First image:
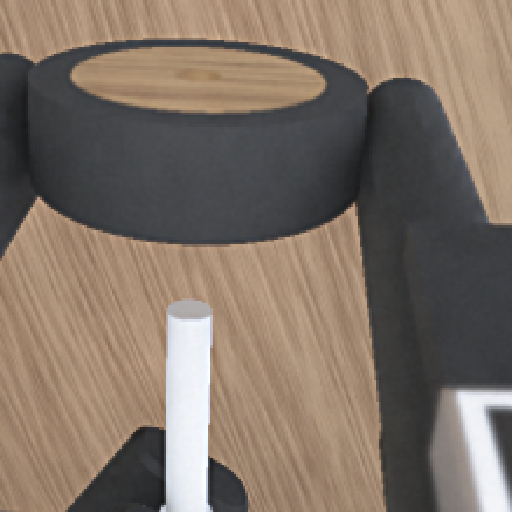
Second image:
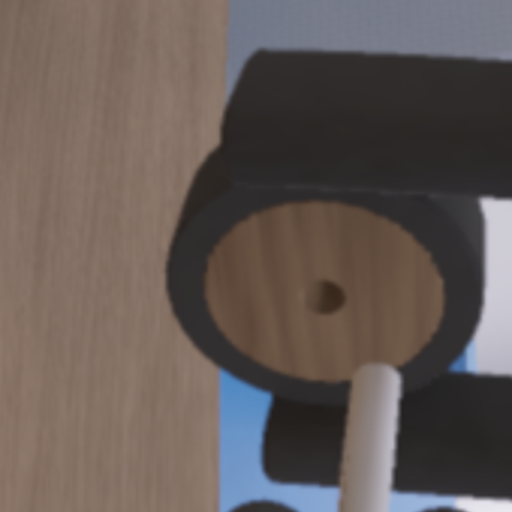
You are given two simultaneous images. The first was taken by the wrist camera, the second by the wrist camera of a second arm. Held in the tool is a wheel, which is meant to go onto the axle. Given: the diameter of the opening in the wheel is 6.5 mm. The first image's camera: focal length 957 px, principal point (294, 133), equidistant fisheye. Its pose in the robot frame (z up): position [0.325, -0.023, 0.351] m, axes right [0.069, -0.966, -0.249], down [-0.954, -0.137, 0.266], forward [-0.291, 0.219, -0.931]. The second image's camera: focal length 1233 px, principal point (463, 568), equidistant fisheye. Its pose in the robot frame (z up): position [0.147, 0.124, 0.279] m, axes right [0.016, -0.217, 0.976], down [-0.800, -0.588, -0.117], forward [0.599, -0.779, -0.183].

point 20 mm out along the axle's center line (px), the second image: (387, 283)
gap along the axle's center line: 0.0158 m
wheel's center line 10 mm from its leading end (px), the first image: (197, 109)
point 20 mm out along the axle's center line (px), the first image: (193, 172)
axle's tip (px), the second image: (376, 379)
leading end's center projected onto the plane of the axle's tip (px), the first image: (191, 281)
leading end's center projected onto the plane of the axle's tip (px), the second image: (310, 374)
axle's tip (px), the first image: (189, 310)
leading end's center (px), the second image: (322, 297)
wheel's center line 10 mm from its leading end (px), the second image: (330, 253)
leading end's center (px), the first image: (194, 179)
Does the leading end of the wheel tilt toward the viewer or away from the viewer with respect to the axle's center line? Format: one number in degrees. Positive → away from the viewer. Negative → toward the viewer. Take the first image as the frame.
0
